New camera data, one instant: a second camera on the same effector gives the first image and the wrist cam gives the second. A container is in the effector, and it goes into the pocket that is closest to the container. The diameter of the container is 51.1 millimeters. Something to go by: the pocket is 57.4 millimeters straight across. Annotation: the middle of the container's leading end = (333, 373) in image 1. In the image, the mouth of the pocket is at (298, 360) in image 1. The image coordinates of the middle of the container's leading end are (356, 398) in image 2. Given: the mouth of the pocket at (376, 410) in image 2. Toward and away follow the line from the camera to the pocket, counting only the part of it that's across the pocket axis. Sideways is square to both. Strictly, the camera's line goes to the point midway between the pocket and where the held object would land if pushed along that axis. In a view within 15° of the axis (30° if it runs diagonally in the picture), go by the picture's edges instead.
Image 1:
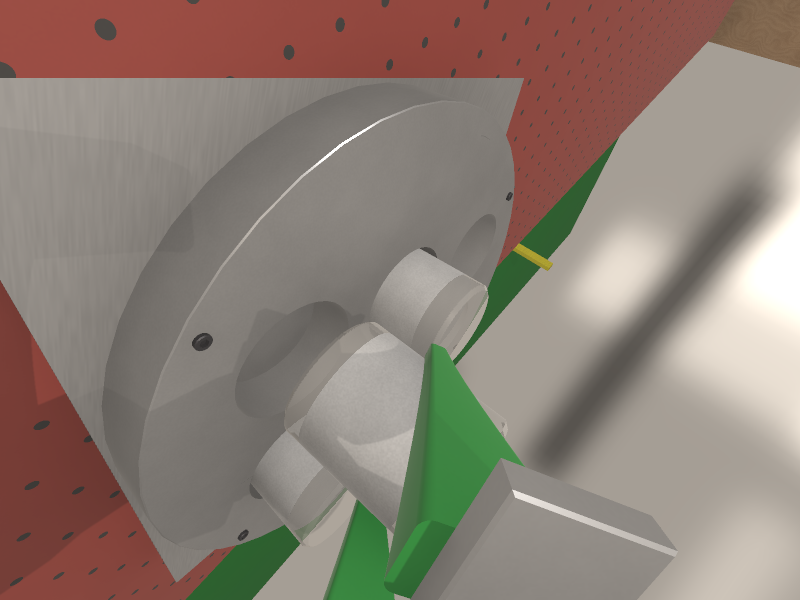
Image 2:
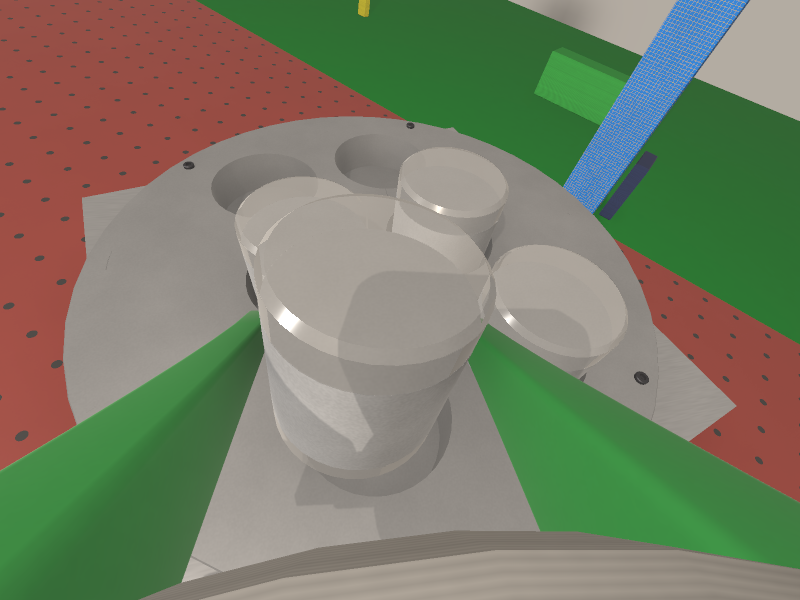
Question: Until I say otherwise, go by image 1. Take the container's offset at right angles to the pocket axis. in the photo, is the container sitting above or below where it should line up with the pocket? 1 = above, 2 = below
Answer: 1
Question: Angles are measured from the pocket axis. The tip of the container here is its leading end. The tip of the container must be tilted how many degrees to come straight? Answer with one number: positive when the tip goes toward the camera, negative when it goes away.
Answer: -8°
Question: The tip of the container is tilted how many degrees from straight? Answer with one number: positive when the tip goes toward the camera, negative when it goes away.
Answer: +8°
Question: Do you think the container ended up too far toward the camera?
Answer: Yes
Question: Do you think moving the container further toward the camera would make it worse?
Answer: Yes
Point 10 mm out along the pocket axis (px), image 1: (314, 374)
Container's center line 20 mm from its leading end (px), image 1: (372, 407)
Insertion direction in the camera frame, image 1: [-0.75, -0.49, 0.44]
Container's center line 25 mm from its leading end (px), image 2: (363, 354)
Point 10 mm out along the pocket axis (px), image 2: (378, 401)
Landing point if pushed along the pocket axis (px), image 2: (355, 418)
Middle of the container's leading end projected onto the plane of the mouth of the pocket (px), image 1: (300, 345)
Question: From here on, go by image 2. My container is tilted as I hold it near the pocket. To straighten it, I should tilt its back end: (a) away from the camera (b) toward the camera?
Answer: b
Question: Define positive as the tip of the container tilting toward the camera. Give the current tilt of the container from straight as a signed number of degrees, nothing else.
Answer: 7
